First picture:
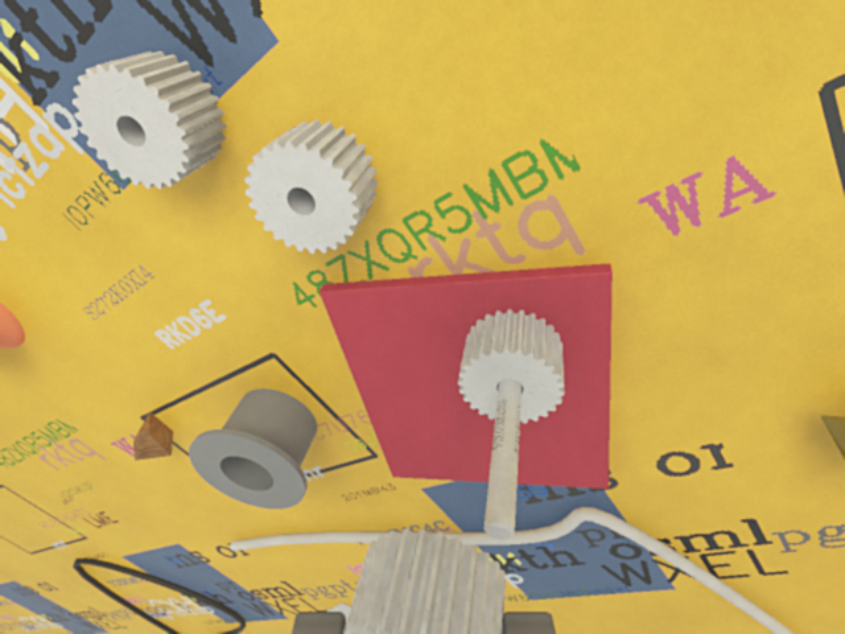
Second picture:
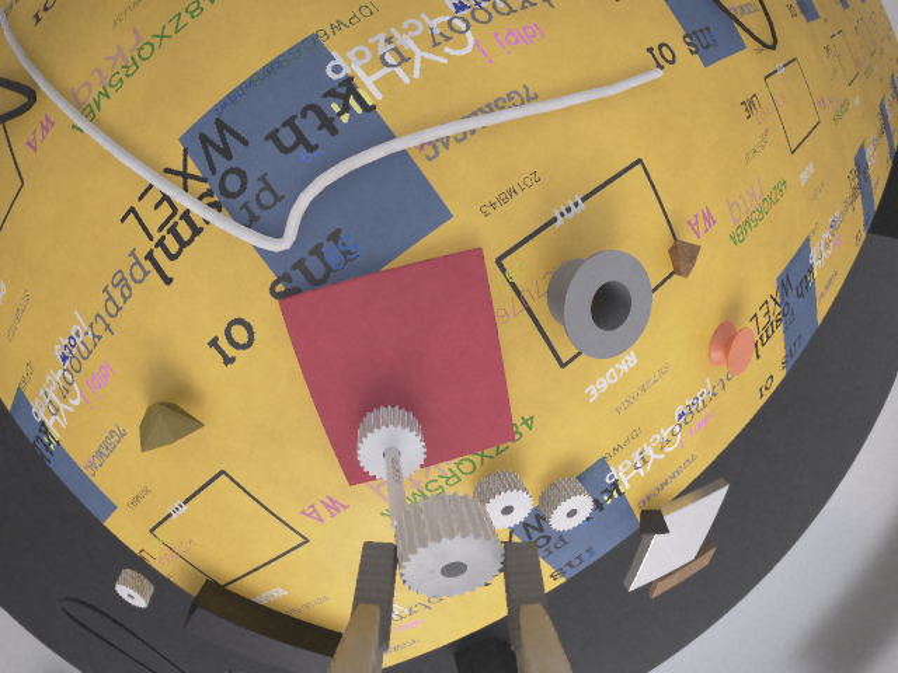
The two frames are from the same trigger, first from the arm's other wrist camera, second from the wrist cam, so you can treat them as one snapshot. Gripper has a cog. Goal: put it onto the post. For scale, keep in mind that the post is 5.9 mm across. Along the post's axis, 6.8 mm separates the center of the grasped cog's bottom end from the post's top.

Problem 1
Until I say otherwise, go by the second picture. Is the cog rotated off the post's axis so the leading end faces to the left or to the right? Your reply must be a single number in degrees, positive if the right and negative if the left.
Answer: 0
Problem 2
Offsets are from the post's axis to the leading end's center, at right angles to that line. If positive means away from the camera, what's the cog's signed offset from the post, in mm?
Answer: -4 mm
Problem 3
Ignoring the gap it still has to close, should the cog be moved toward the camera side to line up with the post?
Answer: No
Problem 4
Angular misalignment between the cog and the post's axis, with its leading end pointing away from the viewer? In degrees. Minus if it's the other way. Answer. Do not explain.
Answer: 0
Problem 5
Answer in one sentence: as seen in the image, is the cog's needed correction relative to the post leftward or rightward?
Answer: Its needed correction is leftward.
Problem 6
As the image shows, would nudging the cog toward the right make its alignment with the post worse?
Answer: Yes
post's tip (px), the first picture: (498, 533)
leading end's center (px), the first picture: (435, 567)
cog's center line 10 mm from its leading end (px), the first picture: (425, 624)
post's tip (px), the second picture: (400, 525)
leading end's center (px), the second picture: (442, 526)
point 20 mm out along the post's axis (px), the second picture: (408, 576)
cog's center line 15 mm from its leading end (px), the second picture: (452, 566)
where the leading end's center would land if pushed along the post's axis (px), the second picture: (437, 511)
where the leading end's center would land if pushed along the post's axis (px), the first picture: (441, 534)
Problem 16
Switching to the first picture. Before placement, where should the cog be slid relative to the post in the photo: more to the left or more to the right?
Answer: It should be slid more to the right.
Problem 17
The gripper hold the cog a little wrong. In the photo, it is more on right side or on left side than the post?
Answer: Left side
